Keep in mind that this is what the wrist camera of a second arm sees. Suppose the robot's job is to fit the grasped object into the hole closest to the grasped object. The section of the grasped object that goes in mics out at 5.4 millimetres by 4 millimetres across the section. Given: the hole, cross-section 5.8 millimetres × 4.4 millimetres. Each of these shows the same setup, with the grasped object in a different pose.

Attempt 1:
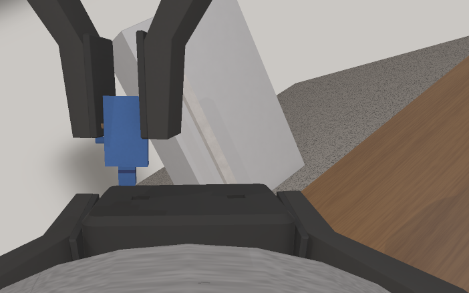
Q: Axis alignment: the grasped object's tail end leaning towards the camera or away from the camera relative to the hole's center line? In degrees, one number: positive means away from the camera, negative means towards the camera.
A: 3

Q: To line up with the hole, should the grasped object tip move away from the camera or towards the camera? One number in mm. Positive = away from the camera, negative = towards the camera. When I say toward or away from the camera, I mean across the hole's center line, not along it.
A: 1

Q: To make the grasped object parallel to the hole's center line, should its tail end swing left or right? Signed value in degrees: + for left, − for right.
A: 2

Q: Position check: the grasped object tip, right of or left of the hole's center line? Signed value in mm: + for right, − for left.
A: -4

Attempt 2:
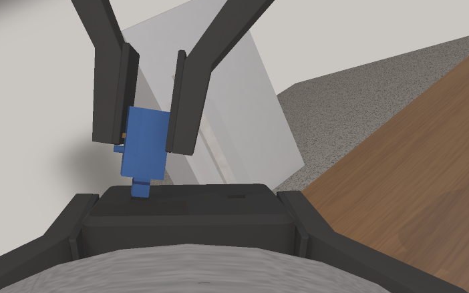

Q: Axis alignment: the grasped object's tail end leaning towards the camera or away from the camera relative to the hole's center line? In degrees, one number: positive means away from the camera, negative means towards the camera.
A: 4

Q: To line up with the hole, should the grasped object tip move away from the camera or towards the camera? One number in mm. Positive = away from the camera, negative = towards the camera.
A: 2

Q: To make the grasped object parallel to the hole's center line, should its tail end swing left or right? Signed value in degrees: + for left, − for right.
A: 10

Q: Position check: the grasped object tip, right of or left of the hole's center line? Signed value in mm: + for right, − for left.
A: 0

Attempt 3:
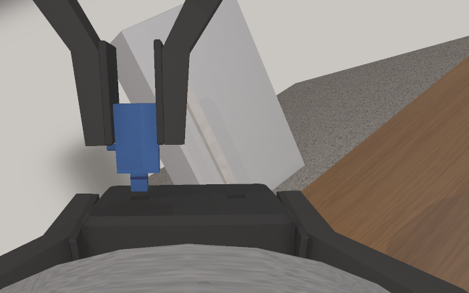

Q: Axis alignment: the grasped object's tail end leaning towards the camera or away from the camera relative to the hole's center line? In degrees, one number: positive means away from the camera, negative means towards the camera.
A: 0

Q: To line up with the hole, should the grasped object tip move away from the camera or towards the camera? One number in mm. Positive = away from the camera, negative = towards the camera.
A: 0

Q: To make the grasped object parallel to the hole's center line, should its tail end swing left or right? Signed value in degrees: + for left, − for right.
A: 0

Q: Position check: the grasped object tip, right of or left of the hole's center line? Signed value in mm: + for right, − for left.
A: 0

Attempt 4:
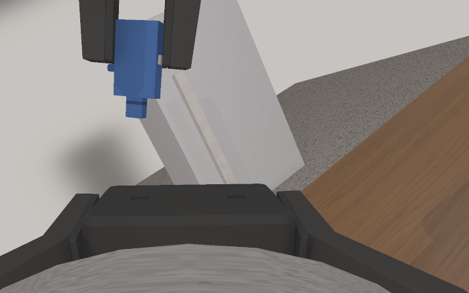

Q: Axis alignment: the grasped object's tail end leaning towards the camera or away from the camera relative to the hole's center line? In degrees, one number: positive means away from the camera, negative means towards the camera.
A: -1

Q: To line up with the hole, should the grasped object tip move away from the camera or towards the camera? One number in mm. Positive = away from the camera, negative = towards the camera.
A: 0

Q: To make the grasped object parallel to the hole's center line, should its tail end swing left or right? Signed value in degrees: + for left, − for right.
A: 5

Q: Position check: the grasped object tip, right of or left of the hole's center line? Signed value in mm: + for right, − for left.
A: 0
